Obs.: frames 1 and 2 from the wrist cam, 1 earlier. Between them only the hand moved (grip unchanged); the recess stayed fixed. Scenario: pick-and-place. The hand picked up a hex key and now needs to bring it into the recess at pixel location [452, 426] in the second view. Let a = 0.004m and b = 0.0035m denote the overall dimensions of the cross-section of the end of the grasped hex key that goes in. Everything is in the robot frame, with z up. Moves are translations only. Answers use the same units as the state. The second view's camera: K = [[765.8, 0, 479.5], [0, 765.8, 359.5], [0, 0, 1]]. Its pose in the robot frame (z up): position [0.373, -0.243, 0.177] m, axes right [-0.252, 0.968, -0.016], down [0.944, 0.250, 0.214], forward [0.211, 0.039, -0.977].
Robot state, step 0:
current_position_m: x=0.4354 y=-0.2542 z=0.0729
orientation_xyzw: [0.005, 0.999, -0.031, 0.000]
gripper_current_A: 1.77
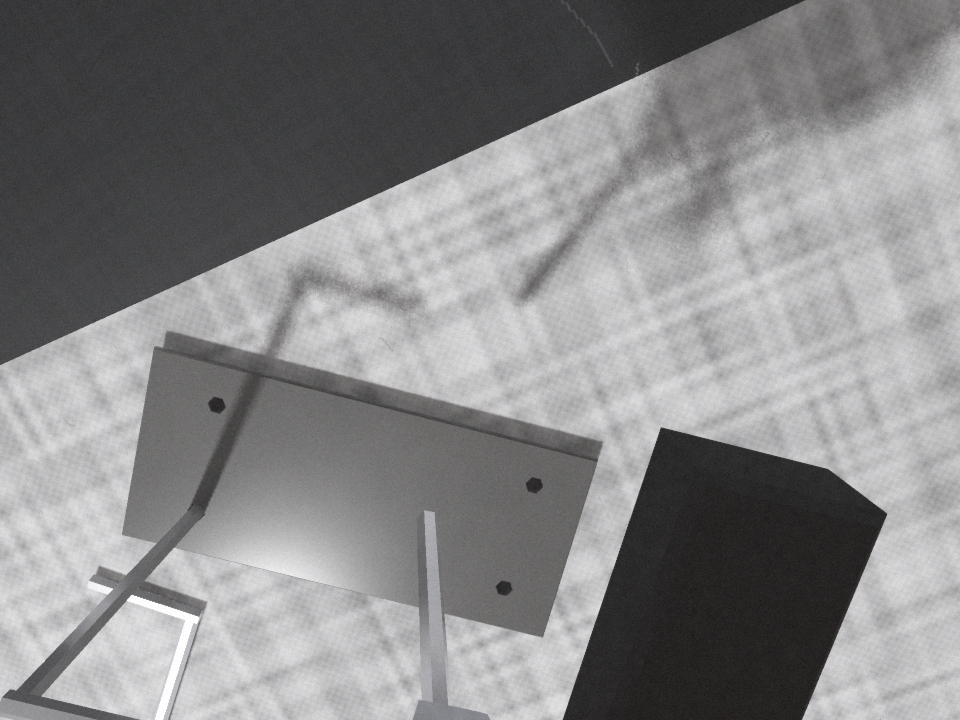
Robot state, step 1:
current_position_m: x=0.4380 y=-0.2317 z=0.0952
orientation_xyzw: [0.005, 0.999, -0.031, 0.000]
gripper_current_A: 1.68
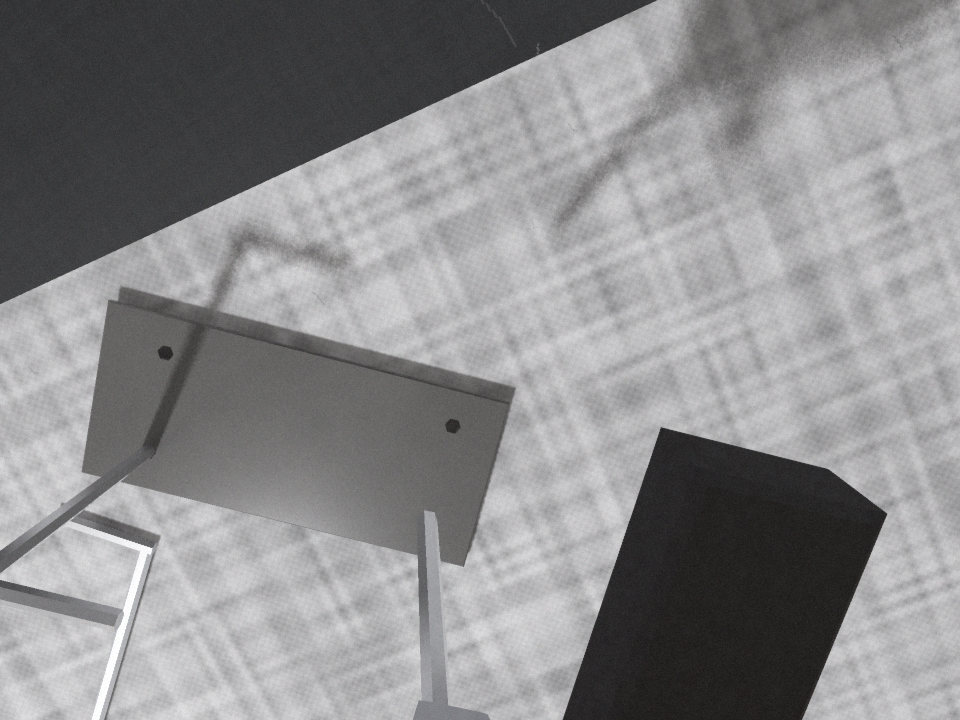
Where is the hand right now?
x=0.4380 y=-0.2317 z=0.0952
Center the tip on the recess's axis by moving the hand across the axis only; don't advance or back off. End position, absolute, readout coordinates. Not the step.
x=0.4397 y=-0.2296 z=0.0952
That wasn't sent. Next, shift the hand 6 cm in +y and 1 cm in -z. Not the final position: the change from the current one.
x=0.0000 y=0.0600 z=-0.0100
